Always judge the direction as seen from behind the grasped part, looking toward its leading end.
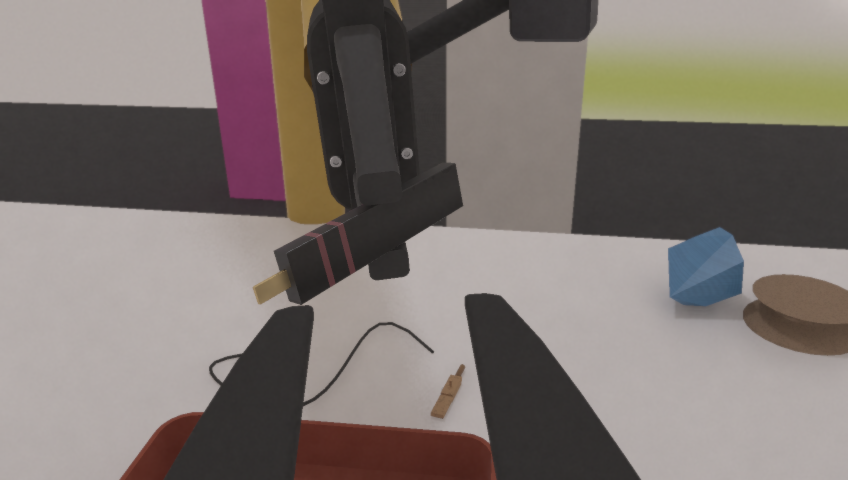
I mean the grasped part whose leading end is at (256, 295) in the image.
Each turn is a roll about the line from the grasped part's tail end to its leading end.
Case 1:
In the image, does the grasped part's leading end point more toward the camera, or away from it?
toward

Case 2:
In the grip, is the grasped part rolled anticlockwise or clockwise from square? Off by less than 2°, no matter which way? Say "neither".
clockwise

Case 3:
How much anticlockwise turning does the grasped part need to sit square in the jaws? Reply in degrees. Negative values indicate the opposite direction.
9
